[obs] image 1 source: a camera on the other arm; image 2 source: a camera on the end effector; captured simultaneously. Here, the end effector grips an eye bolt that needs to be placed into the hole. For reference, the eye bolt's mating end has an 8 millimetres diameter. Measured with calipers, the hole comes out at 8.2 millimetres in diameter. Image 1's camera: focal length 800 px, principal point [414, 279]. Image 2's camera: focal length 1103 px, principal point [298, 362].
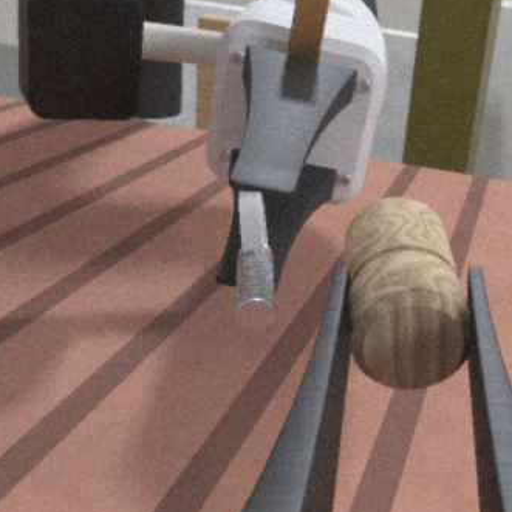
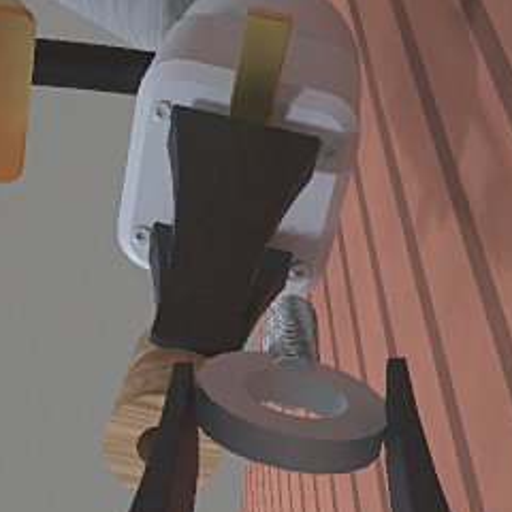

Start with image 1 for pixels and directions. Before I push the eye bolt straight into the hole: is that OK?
Not yet. Tilt the eye bolt's back end 4° right, pivoting on its tip. Move the eye bolt 27.4 mm right and 17.0 mm to the near side. Then slide it straight in.
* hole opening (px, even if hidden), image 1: [395, 243]
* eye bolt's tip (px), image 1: [255, 315]
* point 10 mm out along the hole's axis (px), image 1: [391, 220]
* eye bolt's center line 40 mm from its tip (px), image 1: [255, 228]
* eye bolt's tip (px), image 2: [291, 318]
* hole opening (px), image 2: [161, 447]
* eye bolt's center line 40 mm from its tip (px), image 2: [290, 432]
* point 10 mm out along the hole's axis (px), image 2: [152, 480]
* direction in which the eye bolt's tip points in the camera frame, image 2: [0.00, -0.38, 0.93]
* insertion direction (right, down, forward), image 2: [0.03, -0.43, 0.90]
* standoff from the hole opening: 1.6 mm
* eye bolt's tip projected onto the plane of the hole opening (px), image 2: [292, 314]
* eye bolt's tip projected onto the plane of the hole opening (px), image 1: [254, 320]
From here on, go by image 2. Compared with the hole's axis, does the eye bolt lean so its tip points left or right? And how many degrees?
left, 1°
